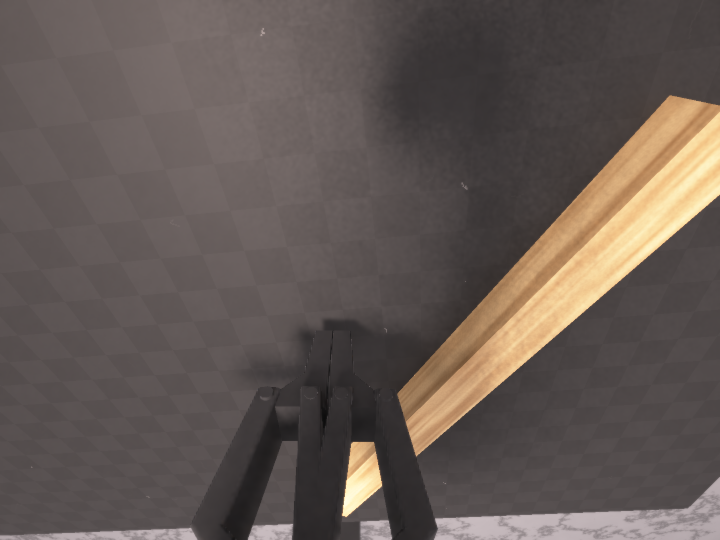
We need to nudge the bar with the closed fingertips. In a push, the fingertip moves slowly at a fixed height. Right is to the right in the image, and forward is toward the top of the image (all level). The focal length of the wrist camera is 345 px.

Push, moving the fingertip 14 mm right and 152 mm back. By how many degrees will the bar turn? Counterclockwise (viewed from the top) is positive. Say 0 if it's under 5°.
12

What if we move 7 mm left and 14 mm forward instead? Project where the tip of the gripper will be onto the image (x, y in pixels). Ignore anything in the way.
(315, 324)

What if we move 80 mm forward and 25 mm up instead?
(313, 200)
